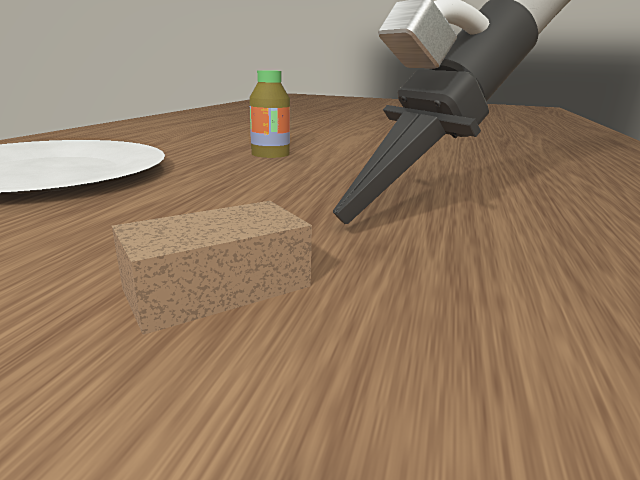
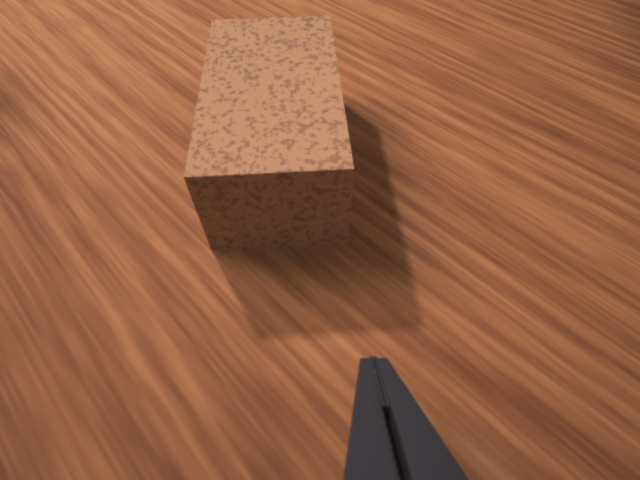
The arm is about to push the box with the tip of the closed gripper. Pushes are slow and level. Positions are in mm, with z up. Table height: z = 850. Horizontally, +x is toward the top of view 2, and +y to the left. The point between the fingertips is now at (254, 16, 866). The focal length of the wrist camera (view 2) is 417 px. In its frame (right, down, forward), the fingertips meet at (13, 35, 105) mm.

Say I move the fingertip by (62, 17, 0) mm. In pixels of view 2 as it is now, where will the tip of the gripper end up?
(307, 195)

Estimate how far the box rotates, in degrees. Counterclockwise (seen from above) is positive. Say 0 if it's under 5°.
0
